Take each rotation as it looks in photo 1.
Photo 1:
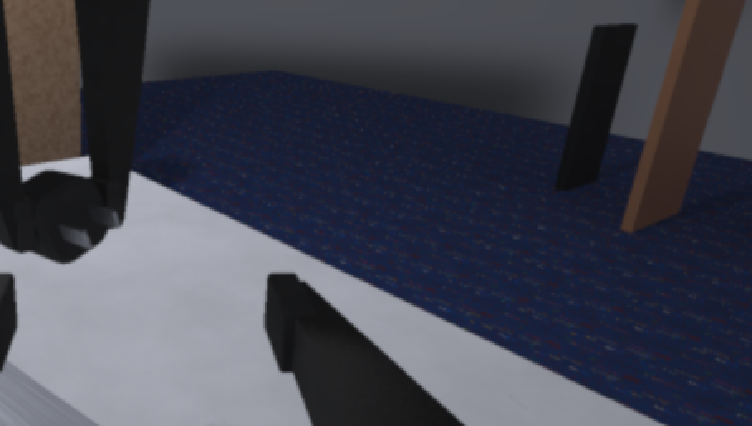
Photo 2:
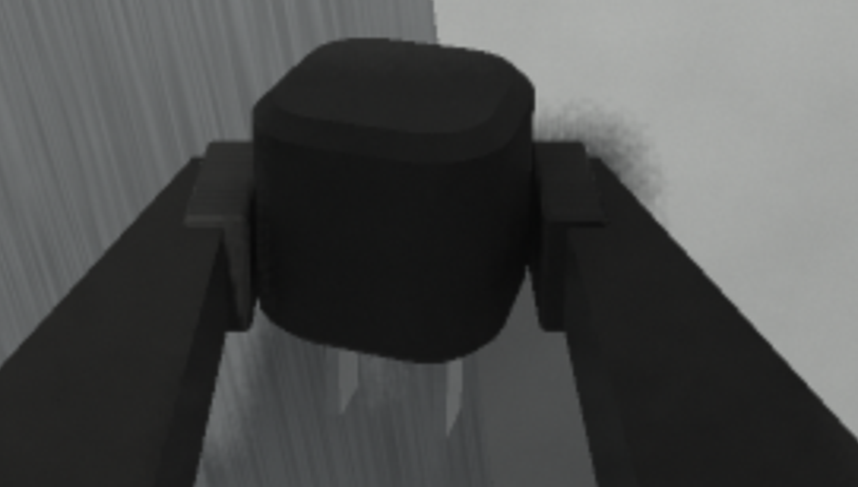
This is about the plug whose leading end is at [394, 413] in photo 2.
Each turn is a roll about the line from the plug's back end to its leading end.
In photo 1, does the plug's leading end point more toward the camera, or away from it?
toward
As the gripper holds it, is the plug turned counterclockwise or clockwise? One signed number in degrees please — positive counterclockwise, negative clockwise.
18
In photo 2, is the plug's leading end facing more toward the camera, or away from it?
away
